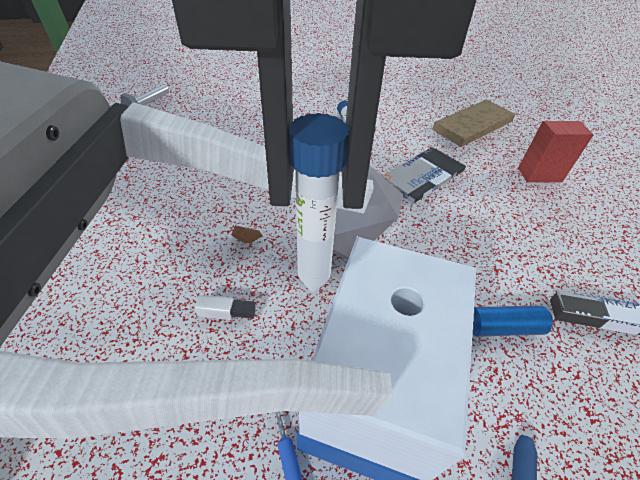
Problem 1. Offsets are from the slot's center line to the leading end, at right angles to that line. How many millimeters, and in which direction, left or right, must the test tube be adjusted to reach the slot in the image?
34.3 mm, right

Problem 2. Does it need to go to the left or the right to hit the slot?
right

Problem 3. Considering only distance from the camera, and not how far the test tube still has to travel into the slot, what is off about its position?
It is too close to the camera
